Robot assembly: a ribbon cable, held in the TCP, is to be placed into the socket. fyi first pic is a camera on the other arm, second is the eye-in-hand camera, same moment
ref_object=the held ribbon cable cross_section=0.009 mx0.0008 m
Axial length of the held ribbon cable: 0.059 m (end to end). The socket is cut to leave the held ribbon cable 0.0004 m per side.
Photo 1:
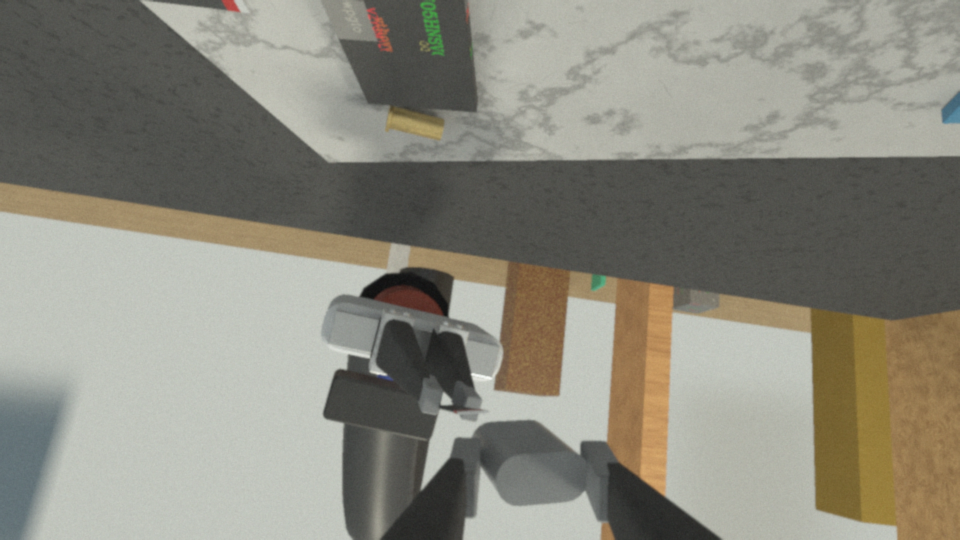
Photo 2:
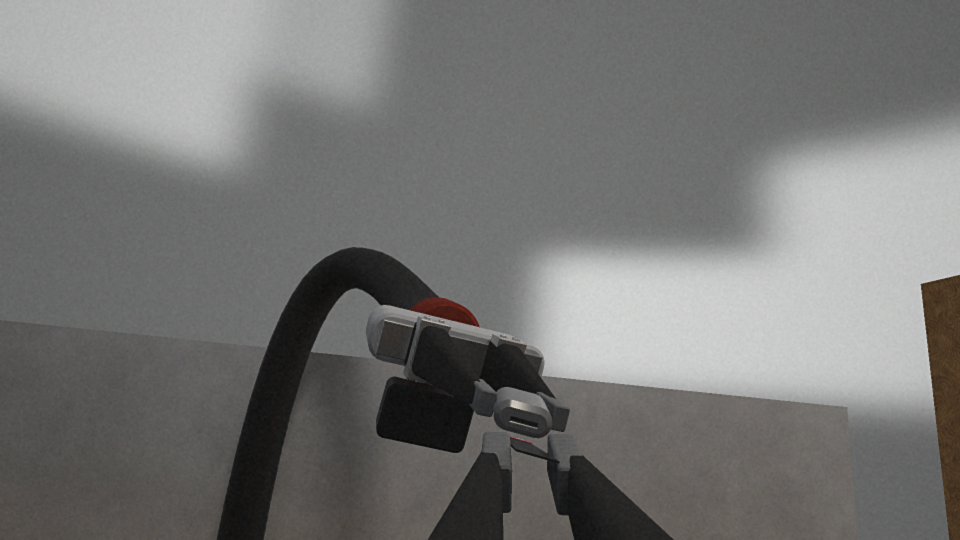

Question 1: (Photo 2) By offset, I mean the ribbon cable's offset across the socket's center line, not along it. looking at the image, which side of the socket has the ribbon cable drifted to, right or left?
left

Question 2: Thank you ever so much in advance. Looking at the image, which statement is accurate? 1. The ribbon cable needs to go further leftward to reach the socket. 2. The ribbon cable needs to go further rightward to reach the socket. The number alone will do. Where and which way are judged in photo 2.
2

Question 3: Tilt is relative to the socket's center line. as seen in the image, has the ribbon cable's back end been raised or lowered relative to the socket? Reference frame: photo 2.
it's been raised.

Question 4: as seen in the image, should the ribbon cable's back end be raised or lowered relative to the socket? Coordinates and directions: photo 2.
it should be lowered.

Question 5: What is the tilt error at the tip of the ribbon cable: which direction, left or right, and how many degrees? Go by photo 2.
Left, 2.4°

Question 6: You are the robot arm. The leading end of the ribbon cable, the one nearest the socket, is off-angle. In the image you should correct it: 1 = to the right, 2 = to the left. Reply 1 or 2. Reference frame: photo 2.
1

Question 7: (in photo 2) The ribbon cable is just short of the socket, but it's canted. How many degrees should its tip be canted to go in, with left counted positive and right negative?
-2.4°

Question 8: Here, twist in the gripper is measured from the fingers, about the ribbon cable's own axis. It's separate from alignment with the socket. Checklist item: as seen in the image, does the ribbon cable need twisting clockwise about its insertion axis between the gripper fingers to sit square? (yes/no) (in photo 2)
No

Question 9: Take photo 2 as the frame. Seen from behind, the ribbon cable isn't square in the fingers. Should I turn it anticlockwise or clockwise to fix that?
anticlockwise

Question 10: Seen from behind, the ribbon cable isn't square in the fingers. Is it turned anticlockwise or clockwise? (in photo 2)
clockwise
